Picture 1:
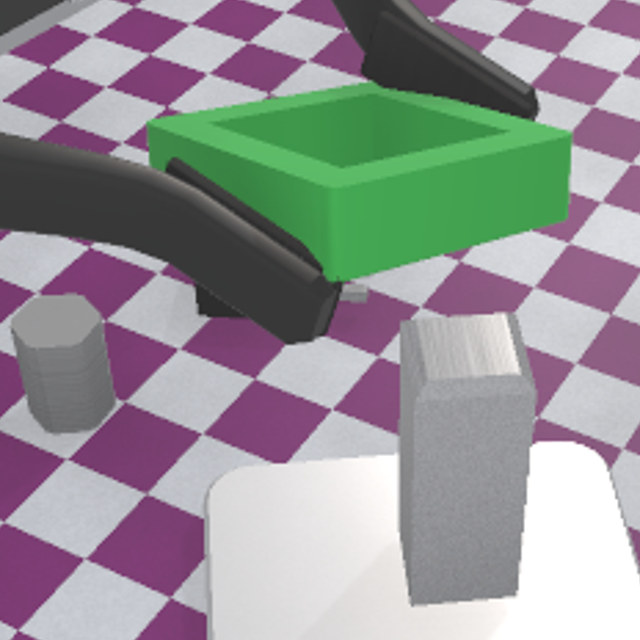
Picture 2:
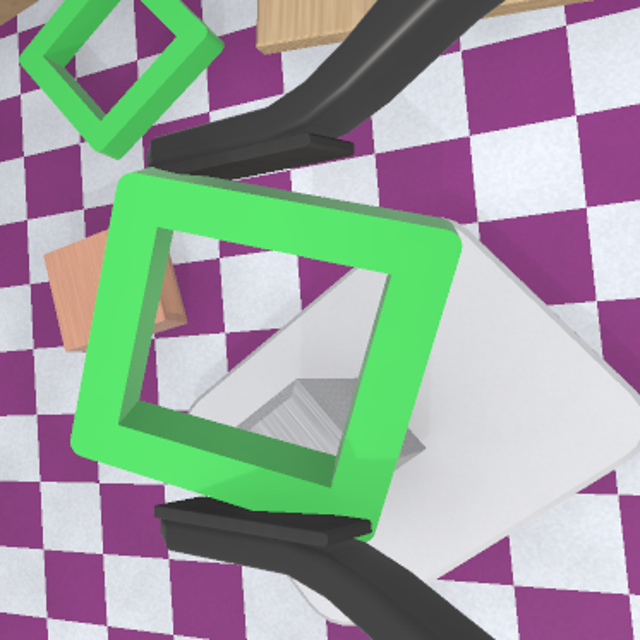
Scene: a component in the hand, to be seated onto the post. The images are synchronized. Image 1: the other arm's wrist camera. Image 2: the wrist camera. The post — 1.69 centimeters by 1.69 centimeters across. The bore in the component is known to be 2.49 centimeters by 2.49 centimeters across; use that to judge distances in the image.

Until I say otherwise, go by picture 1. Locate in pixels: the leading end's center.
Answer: (360, 213)

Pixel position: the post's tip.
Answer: (467, 345)

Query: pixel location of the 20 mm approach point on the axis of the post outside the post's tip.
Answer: (473, 229)

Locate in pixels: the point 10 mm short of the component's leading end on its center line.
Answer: (359, 130)

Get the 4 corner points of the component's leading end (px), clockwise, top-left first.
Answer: (146, 206), (379, 157), (574, 219), (335, 286)

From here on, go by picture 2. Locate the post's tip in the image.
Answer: (285, 455)

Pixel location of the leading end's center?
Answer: (255, 335)

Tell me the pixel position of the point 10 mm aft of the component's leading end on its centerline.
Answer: (243, 355)

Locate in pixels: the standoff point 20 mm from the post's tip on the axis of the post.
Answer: (240, 466)

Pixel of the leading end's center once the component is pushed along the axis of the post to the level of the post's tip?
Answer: (324, 342)

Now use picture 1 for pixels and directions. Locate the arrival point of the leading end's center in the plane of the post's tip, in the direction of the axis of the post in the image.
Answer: (362, 401)

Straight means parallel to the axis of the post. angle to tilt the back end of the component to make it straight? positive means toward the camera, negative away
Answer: +19°

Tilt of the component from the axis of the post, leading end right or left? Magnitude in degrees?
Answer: 1 degree right

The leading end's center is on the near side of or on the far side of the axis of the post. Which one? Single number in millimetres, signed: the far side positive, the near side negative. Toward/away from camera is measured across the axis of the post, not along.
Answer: -12

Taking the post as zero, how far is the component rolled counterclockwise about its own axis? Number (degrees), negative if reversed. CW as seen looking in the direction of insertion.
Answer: +34

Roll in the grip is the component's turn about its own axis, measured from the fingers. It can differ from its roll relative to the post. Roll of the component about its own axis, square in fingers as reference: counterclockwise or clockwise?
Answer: Clockwise
